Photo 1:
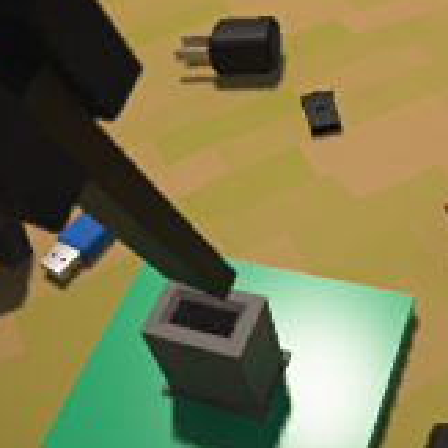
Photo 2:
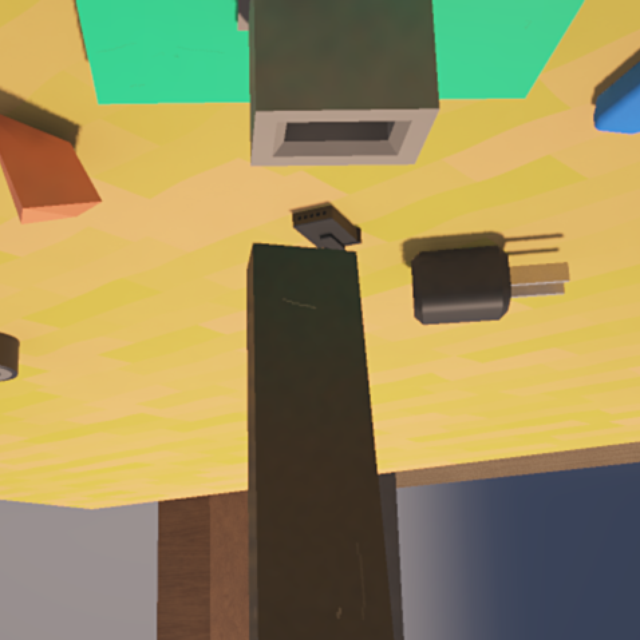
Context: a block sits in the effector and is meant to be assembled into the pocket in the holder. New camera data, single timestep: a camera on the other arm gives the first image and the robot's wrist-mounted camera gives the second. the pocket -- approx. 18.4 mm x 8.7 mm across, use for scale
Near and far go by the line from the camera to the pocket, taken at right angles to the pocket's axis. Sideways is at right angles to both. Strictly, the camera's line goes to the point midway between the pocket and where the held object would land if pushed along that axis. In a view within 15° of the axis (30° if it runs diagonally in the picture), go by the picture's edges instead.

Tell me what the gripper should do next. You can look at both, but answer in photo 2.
Tilt the block's rear end 21° to the far side, pivoting on its tip. Twist it 6° counterclockwise, as seen from its rear end. Move the block 7.1 mm right and 4.8 mm to the far side. Then slide it straight in.

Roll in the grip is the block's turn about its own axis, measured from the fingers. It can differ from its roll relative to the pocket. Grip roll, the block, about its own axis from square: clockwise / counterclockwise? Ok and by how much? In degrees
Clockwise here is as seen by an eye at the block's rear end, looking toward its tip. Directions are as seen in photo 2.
clockwise, 2°

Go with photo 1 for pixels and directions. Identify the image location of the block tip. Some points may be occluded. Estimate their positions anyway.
[201, 276]

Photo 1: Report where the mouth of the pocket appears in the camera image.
[202, 313]

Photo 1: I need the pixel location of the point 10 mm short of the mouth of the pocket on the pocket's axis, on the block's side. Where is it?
[193, 291]

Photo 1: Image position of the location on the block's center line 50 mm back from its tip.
[106, 188]

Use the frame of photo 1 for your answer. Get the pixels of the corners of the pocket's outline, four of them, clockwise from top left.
[179, 294], [239, 308], [227, 334], [166, 319]

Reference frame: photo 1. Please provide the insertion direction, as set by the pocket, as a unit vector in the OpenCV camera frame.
[0.04, 0.68, 0.73]

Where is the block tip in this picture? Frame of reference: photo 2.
[300, 259]

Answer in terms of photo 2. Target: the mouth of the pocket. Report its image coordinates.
[339, 139]

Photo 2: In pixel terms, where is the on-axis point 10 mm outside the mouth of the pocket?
[341, 192]

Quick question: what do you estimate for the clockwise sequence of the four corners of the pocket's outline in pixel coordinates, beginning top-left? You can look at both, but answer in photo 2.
[287, 127], [398, 126], [388, 150], [283, 151]

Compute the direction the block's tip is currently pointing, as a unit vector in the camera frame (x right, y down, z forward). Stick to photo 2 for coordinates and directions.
[0.05, -0.81, 0.58]

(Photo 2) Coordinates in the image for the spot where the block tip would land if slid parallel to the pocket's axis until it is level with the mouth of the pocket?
[296, 129]

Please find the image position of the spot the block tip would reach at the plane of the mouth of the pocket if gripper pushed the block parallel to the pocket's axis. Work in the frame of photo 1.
[222, 332]
